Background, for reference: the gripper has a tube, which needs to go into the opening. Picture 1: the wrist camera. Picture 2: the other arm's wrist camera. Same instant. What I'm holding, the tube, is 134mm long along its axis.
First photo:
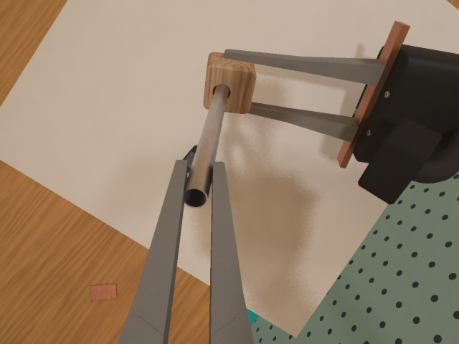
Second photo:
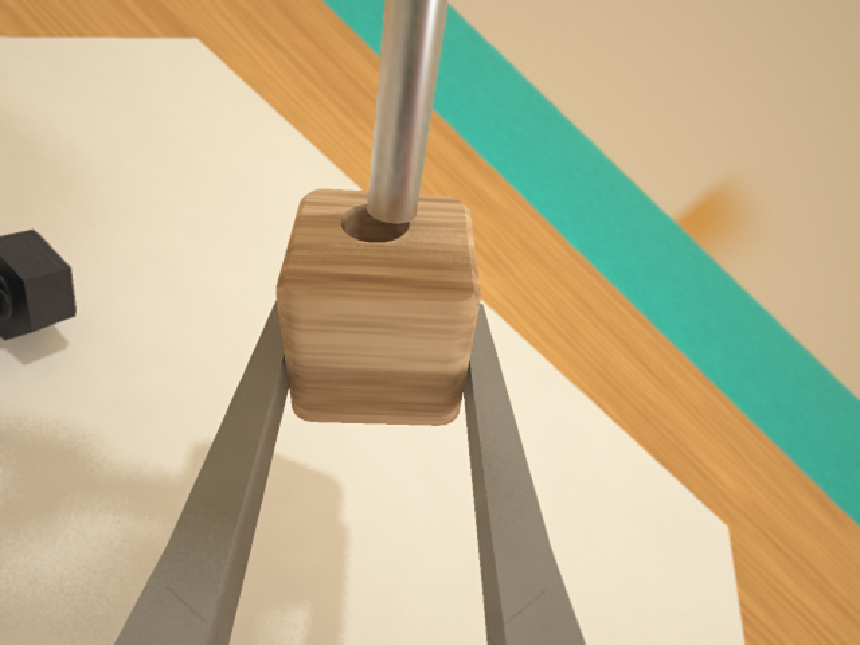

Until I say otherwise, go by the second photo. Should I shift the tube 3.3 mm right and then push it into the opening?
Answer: Not yet. That move goes the wrong way. Tilt the tube's tail end 4° left and 4° closer to the camera, pivoting on its tip. Shift the tube 3.3 mm left. Then push it straight in.
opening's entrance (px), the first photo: (221, 92)
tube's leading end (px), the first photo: (222, 90)
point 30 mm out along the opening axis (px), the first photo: (221, 109)
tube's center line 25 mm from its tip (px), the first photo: (219, 101)
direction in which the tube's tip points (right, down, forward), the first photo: [0.05, -0.52, 0.85]
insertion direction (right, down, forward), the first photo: [-0.02, -0.59, 0.81]
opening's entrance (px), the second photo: (375, 222)
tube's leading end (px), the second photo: (391, 210)
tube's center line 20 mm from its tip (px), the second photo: (403, 112)
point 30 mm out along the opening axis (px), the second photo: (377, 74)
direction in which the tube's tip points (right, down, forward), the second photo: [-0.15, 0.78, 0.61]
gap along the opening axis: 3.0 mm
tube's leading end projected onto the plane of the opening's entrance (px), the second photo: (391, 223)
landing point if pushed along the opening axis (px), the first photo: (222, 88)
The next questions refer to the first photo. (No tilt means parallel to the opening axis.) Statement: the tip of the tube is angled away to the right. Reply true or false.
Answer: true
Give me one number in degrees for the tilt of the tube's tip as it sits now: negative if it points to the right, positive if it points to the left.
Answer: -4°
